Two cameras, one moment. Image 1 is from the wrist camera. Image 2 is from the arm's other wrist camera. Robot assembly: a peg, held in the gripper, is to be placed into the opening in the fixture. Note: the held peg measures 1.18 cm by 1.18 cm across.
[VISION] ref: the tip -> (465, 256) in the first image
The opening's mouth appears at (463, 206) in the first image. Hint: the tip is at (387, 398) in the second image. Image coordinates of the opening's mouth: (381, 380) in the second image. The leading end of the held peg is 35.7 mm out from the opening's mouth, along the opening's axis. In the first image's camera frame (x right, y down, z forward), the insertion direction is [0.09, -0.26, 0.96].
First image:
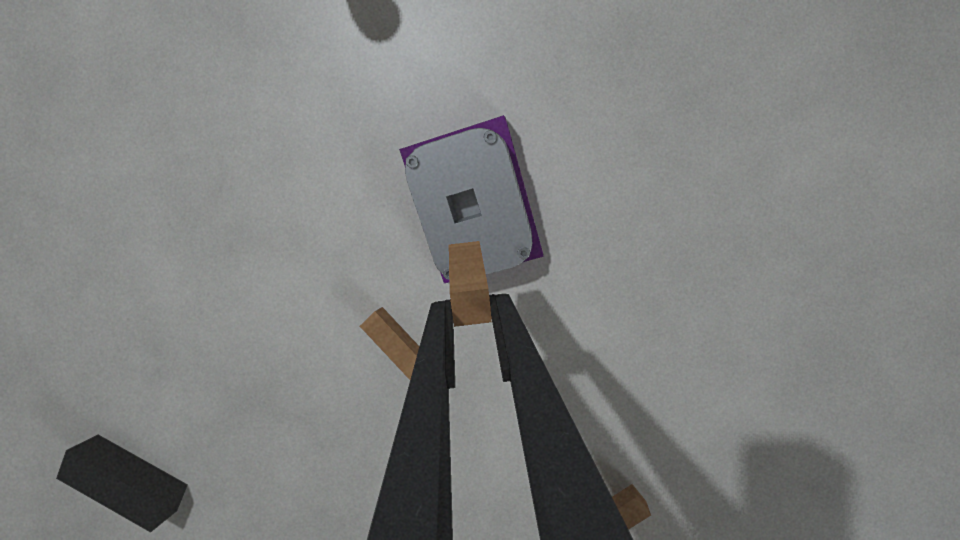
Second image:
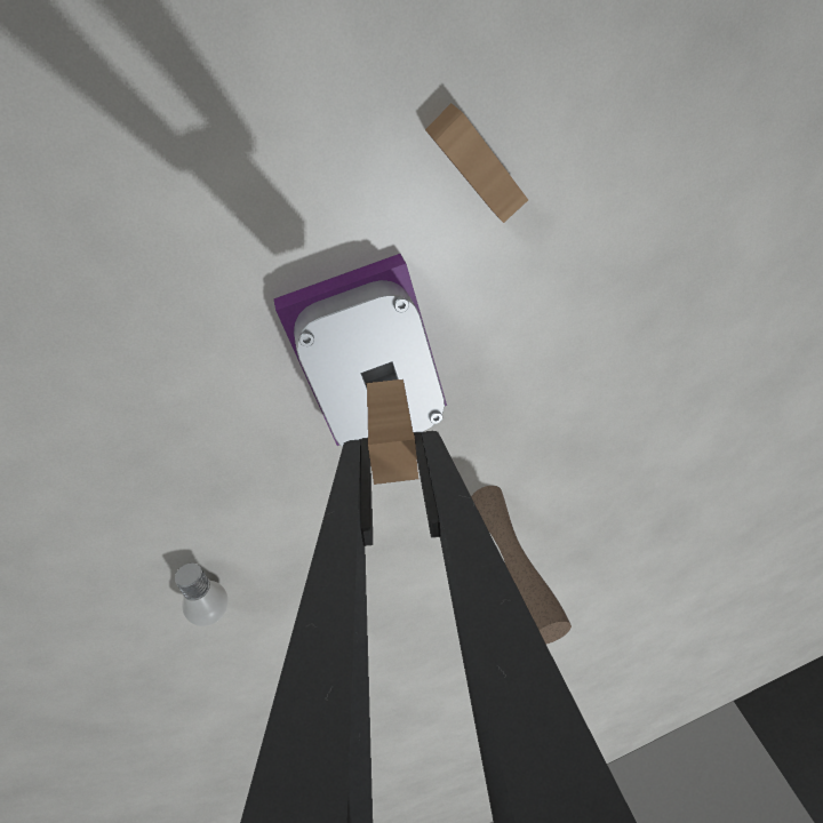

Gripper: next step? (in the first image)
Tilt the peg's tail end 9° to the left and 9° toward the top of the picture, pivoting on its tip. Twist it 12° anticlockwise, as seen from its tail end. Shift the peg 5.1 mm to the left and 14.8 mm toward the top of the picture. Then guide it straight in.
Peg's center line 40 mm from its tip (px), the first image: (470, 306)
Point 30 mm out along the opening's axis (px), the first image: (454, 216)
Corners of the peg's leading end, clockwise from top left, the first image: (448, 244), (479, 240), (482, 269), (452, 272)
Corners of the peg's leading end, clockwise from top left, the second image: (366, 383), (403, 379), (407, 412), (371, 416)
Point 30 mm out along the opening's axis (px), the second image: (398, 424)
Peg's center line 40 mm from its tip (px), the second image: (393, 459)
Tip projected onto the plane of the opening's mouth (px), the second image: (367, 347)
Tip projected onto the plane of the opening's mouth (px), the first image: (475, 238)
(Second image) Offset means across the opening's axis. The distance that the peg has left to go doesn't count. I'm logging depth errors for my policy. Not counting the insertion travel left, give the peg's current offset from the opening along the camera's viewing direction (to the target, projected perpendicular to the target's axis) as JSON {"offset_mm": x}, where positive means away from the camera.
{"offset_mm": -15.7}
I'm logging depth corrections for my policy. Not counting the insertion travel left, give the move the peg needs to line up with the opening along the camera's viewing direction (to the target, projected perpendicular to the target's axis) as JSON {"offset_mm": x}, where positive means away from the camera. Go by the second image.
{"offset_mm": 15.7}
